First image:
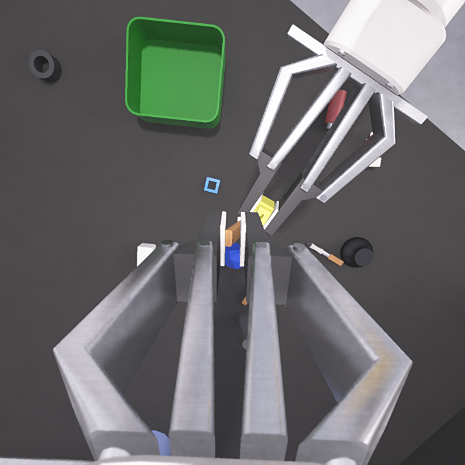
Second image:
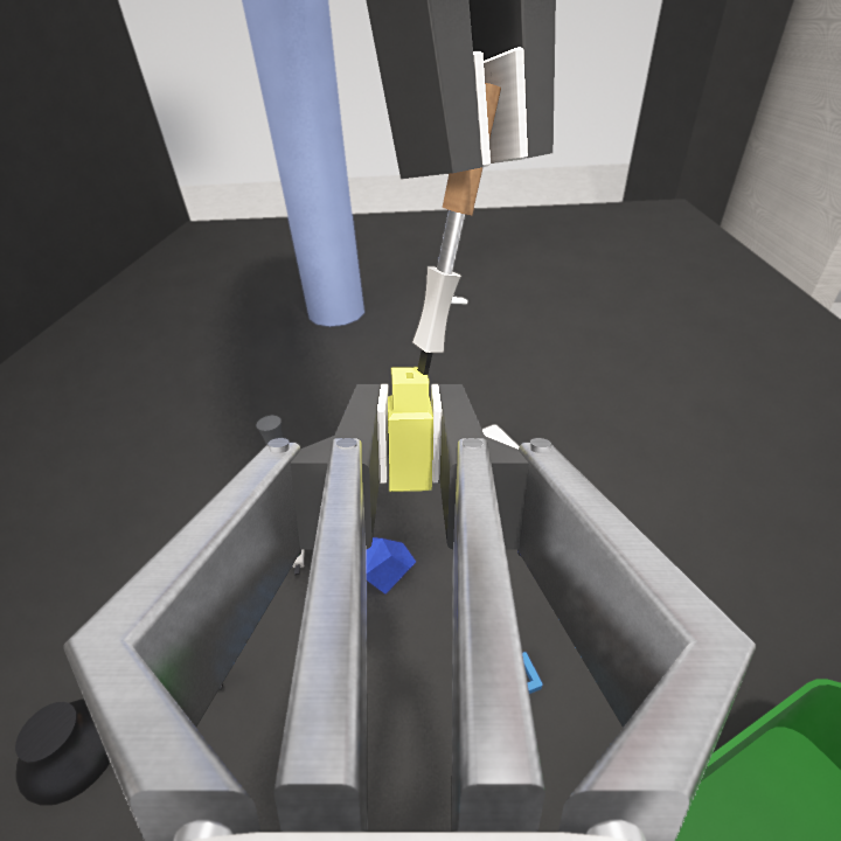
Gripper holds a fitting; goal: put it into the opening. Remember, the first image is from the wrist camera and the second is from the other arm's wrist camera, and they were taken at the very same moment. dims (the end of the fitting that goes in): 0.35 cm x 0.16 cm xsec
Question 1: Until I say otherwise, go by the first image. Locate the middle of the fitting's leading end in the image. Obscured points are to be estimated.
(256, 215)

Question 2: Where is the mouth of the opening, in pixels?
(261, 216)

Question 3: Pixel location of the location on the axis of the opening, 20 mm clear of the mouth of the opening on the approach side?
(260, 224)

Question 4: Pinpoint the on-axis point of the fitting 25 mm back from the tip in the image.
(248, 221)

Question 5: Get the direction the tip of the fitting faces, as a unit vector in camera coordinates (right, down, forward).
[0.32, -0.24, 0.92]

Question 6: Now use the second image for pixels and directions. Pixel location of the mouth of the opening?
(409, 375)

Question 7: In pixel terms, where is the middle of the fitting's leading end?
(422, 372)

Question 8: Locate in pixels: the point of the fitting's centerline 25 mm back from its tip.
(441, 284)

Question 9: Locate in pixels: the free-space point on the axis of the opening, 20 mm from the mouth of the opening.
(410, 305)

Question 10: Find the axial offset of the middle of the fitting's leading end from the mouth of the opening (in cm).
0.0

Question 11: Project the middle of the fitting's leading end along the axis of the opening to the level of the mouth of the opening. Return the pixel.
(422, 373)

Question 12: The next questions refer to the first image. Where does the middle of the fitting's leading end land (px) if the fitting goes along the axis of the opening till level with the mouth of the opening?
(256, 215)

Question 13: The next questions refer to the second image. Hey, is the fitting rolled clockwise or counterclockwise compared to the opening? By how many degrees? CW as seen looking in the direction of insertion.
Hard to tell from this view: probably between 9° clockwise and 35° counterclockwise. A closer look or another angle would help.

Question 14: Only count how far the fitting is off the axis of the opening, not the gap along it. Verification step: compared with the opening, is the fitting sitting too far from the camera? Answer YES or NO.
YES

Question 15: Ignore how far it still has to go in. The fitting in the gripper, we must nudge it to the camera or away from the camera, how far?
To the camera, 1 mm.

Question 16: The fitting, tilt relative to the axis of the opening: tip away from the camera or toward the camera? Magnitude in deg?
0°

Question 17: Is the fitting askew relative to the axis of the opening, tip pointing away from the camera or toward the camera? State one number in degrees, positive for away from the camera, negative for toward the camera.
0

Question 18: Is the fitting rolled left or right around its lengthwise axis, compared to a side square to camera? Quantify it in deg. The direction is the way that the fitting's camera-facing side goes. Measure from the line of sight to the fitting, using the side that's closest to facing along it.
Unclear from this view: probably between 1° right and 45° right. A closer look or another angle would help.

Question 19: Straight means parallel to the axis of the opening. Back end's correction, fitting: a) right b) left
b

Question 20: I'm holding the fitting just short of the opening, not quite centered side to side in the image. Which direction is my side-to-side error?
Rightward.

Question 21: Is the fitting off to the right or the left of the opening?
It's off to the right.

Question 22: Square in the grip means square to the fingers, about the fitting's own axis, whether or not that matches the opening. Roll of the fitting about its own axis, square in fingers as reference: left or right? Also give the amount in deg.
Hard to tell from this view: probably between 30° left and 14° right. I'd look again from closer, or from another side.
